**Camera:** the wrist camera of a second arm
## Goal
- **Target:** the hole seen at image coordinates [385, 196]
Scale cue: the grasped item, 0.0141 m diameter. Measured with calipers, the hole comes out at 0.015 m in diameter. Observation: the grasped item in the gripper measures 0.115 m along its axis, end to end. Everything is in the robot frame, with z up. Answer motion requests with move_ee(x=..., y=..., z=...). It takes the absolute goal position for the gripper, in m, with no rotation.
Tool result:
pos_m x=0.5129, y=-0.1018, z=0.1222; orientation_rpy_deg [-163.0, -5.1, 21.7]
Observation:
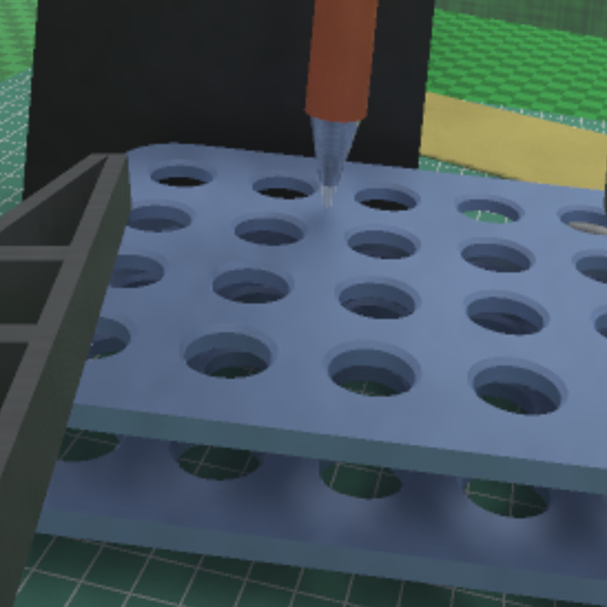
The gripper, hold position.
move_ee(x=0.5129, y=-0.1018, z=0.1222)
